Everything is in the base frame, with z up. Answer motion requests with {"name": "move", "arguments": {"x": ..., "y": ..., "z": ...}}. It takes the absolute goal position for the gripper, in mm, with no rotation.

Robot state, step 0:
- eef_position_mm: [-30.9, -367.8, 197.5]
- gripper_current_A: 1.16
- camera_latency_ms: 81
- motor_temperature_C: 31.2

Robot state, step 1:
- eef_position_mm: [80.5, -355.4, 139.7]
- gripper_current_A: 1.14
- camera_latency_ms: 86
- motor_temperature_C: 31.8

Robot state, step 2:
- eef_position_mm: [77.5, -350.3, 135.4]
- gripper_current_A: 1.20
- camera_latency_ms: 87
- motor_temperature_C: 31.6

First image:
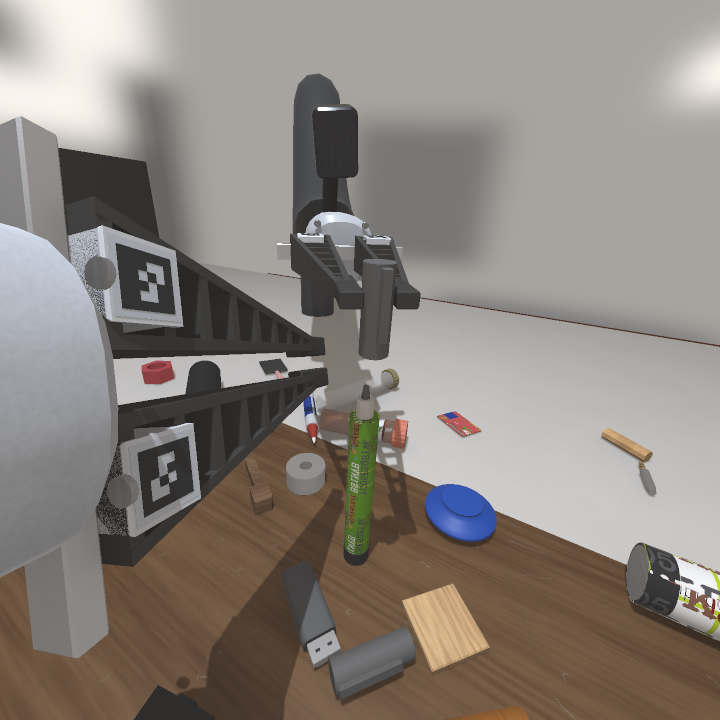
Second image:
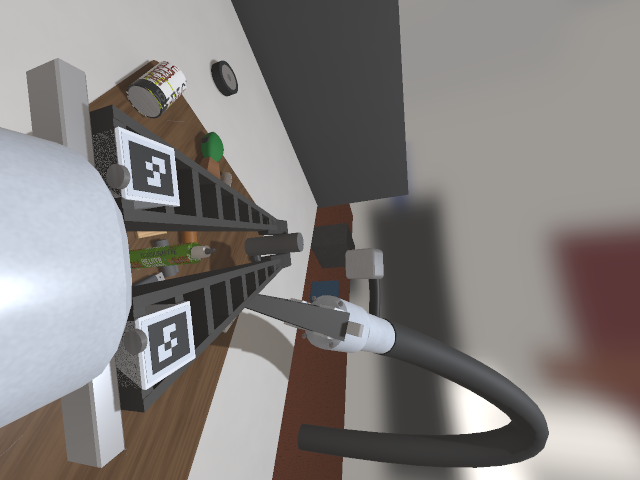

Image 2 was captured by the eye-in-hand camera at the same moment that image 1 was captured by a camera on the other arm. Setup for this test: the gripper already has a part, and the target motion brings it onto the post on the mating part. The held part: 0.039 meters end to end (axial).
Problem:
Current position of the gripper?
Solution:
[77.5, -350.3, 135.4]
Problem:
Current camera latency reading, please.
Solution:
87 ms
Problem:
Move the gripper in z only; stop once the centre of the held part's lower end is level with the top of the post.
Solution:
{"name": "move", "arguments": {"x": 77.5, "y": -350.3, "z": 114.1}}
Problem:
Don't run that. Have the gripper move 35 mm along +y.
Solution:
{"name": "move", "arguments": {"x": 77.5, "y": -315.3, "z": 135.4}}
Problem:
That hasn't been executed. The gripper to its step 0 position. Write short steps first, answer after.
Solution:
Now at [77.5, -350.3, 135.4]
Move by [-108.4, -17.5, 62.1]
x: 77.5 - 108.4 = -30.9
y: -350.3 - 17.5 = -367.8
z: 135.4 + 62.1 = 197.5
Answer: {"name": "move", "arguments": {"x": -30.9, "y": -367.8, "z": 197.5}}
